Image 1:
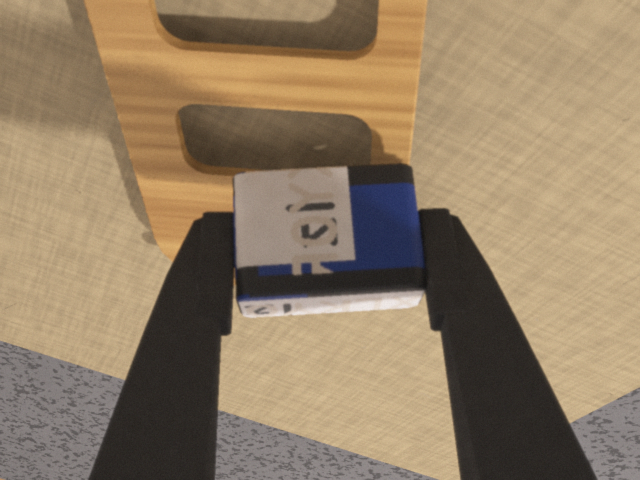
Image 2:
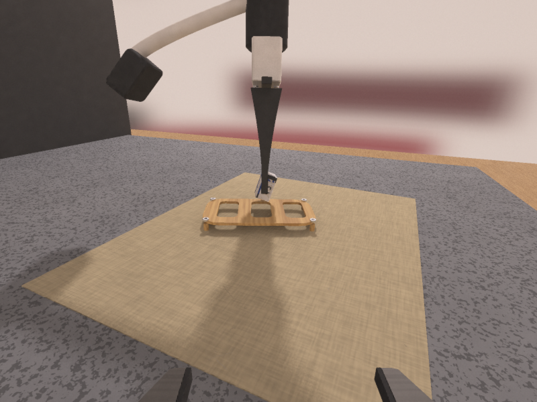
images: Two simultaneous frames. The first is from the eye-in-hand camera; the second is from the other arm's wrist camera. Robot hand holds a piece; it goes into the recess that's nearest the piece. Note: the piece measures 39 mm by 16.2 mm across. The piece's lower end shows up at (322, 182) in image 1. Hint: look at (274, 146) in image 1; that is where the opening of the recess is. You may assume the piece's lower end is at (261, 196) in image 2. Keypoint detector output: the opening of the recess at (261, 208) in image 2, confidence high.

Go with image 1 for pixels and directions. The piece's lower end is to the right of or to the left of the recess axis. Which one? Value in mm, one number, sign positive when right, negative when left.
12

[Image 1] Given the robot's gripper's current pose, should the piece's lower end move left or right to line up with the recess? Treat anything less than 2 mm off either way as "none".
left

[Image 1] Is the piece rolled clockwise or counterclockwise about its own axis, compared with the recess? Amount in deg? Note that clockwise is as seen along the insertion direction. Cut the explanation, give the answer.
1.8 deg clockwise

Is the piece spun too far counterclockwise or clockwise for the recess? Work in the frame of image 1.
Clockwise

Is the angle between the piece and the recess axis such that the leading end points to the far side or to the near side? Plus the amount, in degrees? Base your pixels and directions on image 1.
17.0 deg to the near side

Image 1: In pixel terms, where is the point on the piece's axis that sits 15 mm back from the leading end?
(327, 245)

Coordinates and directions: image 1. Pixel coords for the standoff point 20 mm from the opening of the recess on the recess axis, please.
(259, 209)

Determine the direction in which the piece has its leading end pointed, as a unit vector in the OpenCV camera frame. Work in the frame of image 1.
[-0.07, -0.93, 0.35]

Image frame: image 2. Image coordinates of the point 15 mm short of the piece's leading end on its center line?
(265, 184)

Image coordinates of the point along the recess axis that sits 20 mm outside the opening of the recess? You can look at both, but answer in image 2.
(261, 192)

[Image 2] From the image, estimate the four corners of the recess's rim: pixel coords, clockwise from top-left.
(251, 201), (270, 201), (272, 217), (251, 217)

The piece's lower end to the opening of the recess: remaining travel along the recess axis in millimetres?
10 mm

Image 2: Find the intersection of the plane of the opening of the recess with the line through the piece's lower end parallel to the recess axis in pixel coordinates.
(261, 204)

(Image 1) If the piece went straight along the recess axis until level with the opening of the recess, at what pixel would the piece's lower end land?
(327, 151)
